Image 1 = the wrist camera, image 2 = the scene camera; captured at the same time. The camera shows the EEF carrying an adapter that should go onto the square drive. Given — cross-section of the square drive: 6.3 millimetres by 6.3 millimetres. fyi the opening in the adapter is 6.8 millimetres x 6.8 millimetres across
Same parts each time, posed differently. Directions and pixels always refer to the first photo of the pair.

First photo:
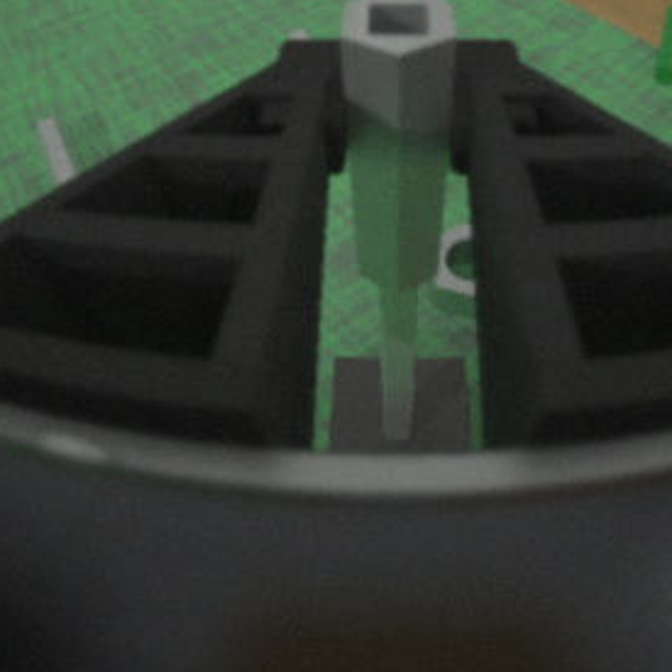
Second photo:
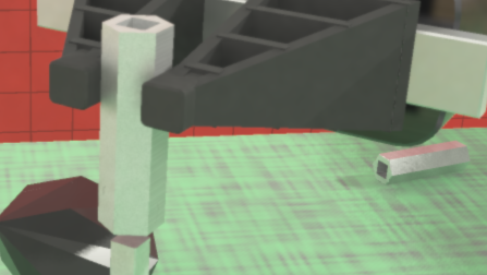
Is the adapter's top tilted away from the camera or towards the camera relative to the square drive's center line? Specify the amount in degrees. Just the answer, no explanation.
0°
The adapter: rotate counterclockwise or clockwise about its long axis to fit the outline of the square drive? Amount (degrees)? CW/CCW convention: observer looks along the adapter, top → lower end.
0°
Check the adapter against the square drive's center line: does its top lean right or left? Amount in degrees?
0°

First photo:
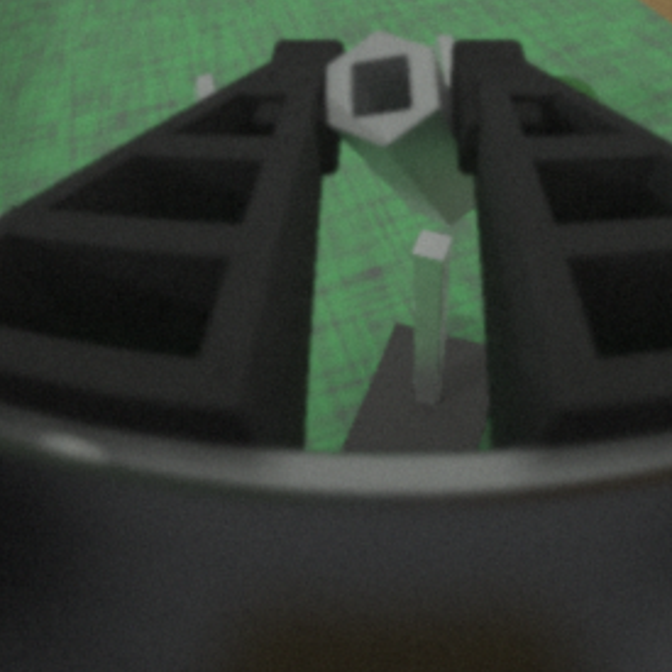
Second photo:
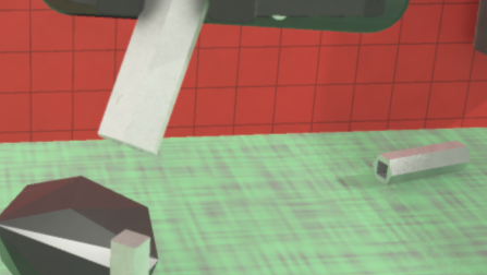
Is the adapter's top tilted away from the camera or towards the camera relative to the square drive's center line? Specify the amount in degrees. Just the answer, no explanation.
29° towards
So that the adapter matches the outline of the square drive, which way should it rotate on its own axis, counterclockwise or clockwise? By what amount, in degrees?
19° clockwise
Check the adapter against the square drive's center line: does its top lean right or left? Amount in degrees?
10° left

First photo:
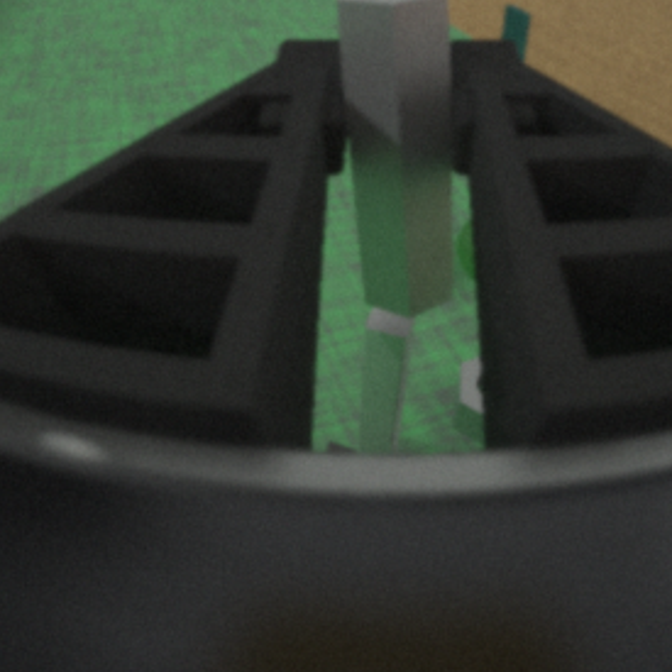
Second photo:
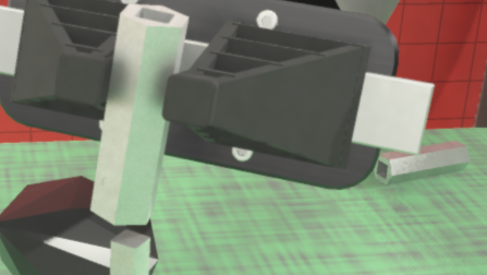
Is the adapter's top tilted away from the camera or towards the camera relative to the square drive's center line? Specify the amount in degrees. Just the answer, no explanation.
0°
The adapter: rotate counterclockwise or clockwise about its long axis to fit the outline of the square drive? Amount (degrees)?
18° clockwise
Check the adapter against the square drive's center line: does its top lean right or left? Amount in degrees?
7° left

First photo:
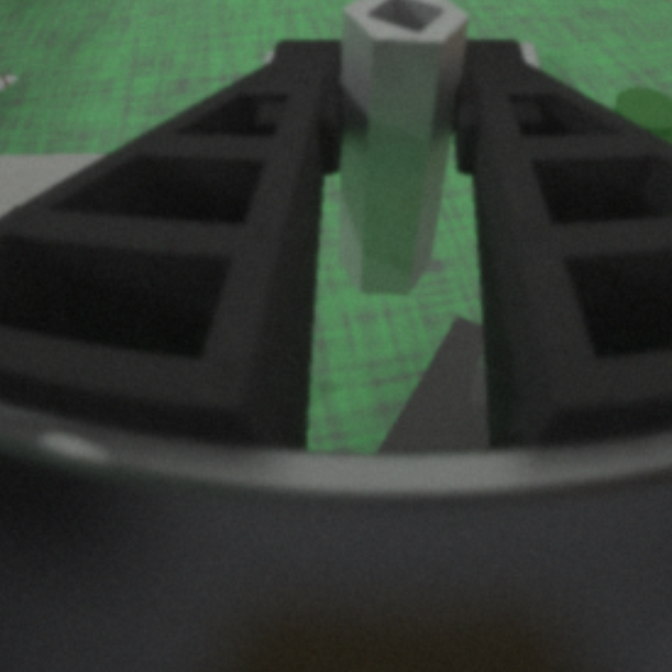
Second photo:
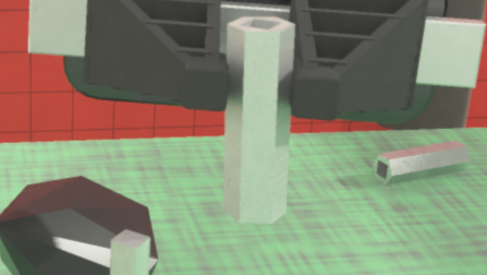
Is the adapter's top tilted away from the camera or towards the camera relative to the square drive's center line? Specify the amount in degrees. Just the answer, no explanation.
1° towards
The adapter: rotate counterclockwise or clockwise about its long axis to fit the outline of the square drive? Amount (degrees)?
3° counterclockwise
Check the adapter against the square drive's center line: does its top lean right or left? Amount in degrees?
3° right
